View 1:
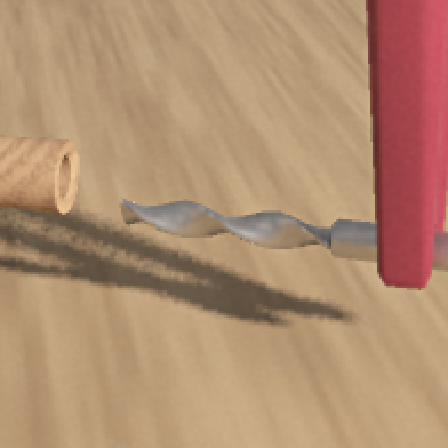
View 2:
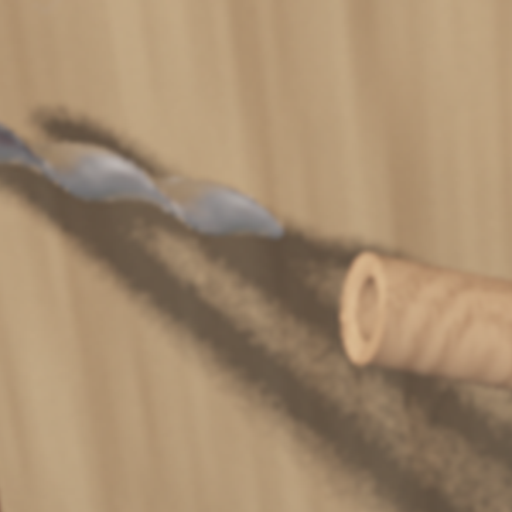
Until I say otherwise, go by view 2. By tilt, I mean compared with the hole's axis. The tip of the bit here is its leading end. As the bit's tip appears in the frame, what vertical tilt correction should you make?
Tip tilted up
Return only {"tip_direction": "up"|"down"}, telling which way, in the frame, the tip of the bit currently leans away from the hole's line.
{"tip_direction": "down"}
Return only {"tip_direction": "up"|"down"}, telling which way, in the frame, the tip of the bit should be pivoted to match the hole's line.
{"tip_direction": "up"}
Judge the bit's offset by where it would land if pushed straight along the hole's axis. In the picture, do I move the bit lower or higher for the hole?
Move it lower in the picture.
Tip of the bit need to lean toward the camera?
Yes
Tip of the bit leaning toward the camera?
No
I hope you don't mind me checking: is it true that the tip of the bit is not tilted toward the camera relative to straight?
Yes
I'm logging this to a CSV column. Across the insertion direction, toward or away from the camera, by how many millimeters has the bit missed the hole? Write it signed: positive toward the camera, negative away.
1.9
